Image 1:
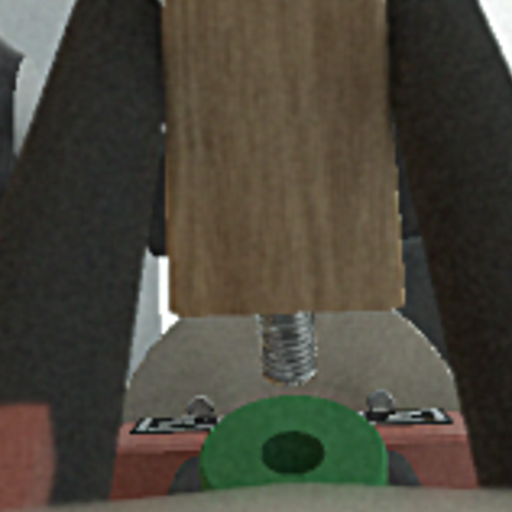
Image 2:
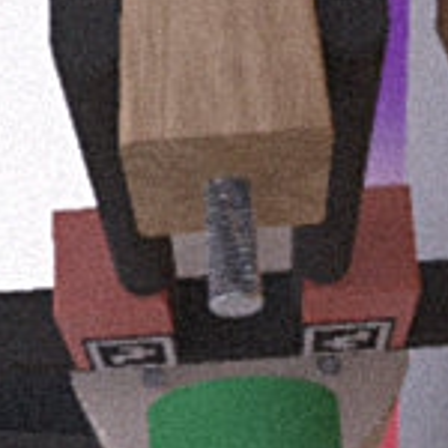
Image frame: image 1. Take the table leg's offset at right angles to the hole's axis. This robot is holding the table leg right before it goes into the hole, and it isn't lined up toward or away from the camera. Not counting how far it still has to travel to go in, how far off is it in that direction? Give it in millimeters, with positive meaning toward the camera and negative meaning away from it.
+1.7 mm
